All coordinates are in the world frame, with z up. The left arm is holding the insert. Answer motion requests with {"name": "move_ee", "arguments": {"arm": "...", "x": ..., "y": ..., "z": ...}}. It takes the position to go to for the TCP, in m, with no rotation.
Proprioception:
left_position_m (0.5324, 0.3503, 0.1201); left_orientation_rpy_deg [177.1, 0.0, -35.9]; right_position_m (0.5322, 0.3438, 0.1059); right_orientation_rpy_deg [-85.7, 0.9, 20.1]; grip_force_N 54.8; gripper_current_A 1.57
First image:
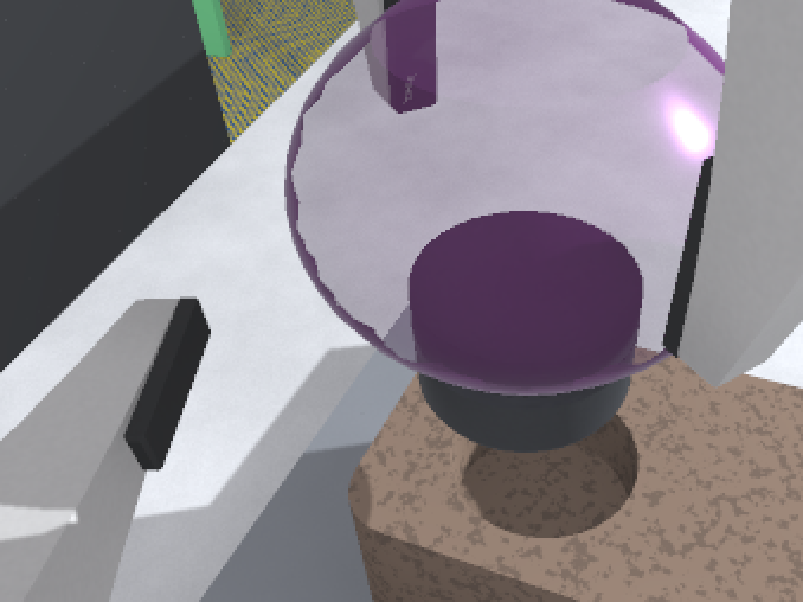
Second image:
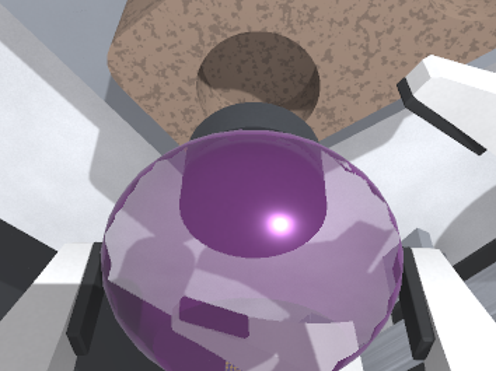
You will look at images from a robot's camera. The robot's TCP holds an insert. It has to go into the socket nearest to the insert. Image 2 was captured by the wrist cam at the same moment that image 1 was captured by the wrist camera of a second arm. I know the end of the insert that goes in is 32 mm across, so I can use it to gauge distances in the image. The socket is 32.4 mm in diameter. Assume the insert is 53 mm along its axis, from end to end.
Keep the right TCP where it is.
{"name": "move_ee", "arguments": {"arm": "right", "x": 0.5322, "y": 0.3438, "z": 0.1059}}
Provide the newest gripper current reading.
1.57 A
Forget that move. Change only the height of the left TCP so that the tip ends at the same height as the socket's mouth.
{"name": "move_ee", "arguments": {"arm": "left", "x": 0.5324, "y": 0.3503, "z": 0.0980}}
